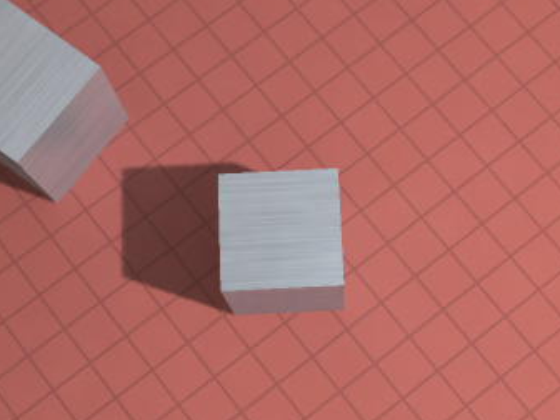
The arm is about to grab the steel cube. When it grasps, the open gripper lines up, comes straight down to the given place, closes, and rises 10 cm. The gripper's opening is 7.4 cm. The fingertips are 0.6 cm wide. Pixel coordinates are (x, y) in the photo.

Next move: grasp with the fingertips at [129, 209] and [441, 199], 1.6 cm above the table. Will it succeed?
Yes
